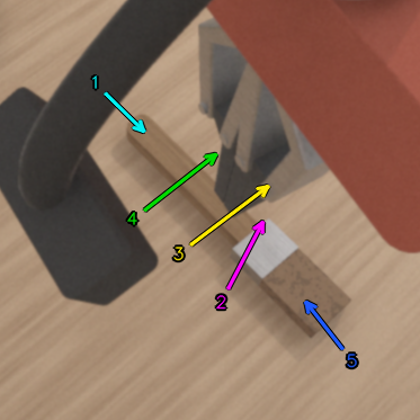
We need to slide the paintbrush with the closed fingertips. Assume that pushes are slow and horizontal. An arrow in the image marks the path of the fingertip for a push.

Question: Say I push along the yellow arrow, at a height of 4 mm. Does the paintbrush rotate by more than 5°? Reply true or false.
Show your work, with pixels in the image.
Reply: The push goes from [191, 244] to [267, 186].
In the image, it goes mostly right.
The center of mass is at [239, 228].
The push's line passes above the center of mass.
Pushing right, above the center of mass, turns it clockwise.
Answer: true
